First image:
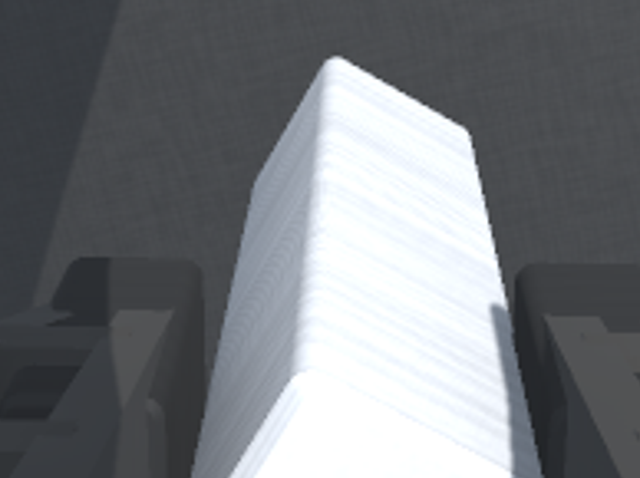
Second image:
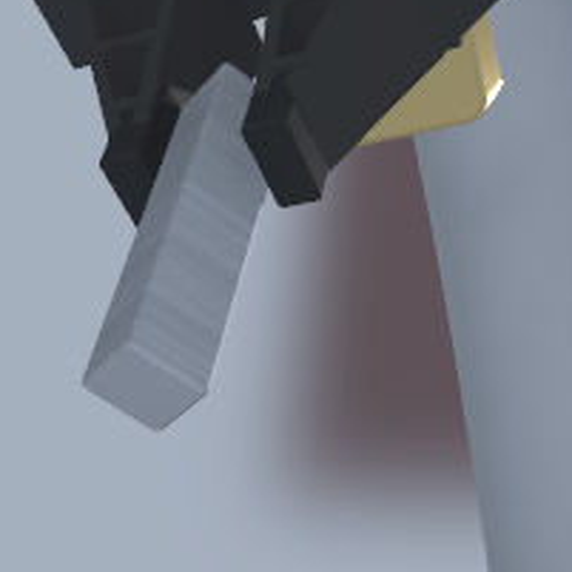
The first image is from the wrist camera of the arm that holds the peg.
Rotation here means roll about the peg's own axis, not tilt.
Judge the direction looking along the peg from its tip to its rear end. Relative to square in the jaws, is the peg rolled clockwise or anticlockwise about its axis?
anticlockwise
